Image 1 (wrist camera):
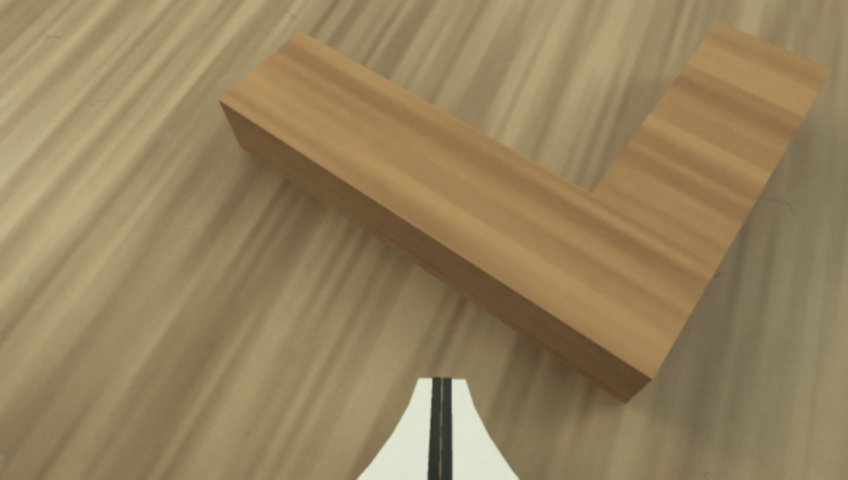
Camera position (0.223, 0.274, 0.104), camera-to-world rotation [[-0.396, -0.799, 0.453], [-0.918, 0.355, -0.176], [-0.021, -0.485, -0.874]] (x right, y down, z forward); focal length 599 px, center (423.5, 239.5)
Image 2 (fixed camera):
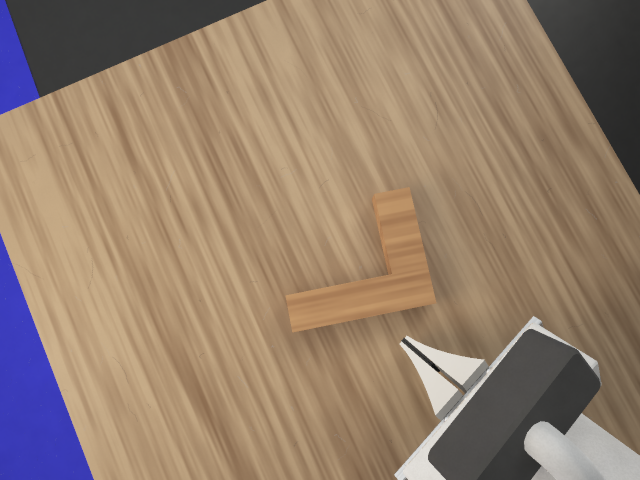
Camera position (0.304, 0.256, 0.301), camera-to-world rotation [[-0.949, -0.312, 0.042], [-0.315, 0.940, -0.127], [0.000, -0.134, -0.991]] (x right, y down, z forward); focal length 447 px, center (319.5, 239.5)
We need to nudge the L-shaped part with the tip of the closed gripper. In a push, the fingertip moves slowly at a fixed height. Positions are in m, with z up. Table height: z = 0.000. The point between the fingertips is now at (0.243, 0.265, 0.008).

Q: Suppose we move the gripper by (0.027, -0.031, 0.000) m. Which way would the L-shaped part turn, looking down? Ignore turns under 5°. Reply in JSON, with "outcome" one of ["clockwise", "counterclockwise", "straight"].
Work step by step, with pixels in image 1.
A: The push goes from (441, 412) to (530, 210).
In image 1, it goes mostly up.
The center of mass is at (541, 180).
The push's line passes through the center of mass.
Pushing up, through the center of mass, slides it with almost no turn.
Answer: {"outcome": "straight"}

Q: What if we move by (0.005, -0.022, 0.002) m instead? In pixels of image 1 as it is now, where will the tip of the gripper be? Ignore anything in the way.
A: (546, 327)

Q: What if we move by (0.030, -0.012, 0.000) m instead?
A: (433, 235)
